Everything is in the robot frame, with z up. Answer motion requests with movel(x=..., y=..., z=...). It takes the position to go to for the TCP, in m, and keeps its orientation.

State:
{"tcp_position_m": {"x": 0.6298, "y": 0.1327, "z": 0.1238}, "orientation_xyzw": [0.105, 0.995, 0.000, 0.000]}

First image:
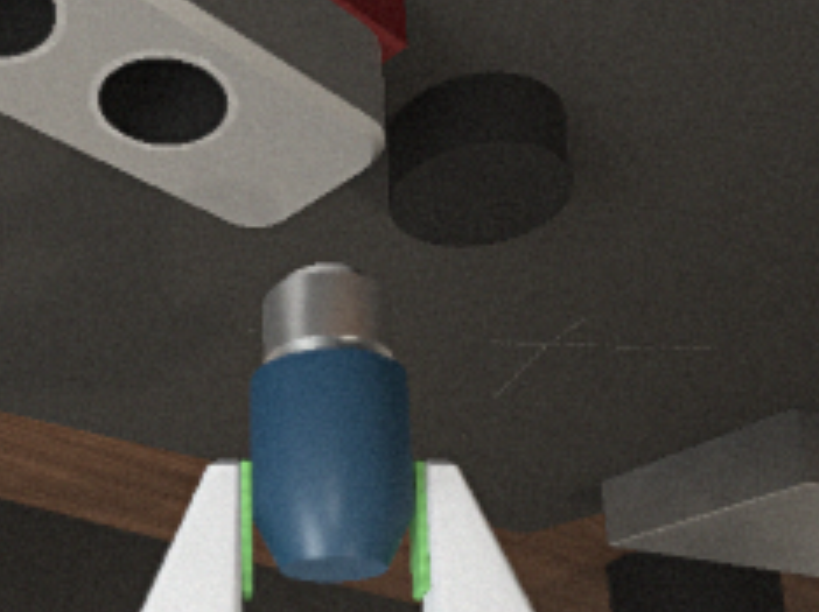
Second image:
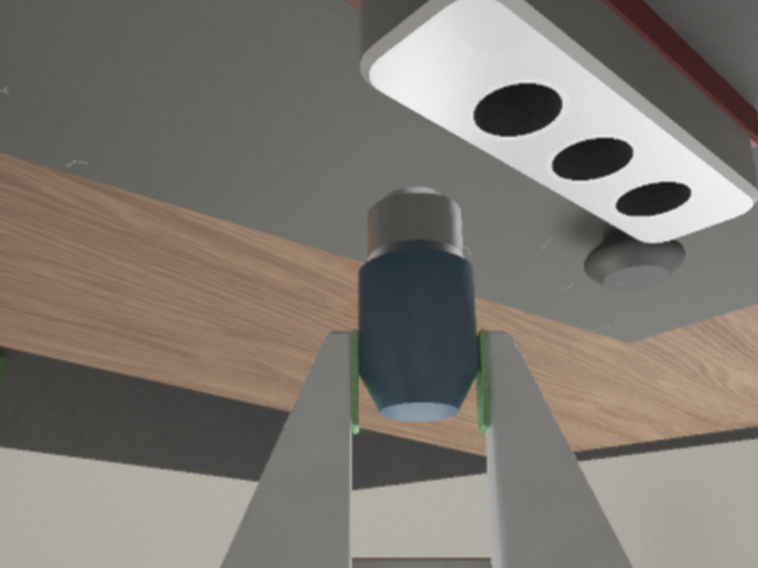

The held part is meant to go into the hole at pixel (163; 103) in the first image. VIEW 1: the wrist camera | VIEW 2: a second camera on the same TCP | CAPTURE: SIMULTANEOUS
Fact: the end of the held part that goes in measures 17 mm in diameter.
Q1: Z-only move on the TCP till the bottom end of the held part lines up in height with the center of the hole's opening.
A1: movel(x=0.6298, y=0.1327, z=0.0995)
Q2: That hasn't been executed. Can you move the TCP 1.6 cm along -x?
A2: movel(x=0.6138, y=0.1327, z=0.1238)
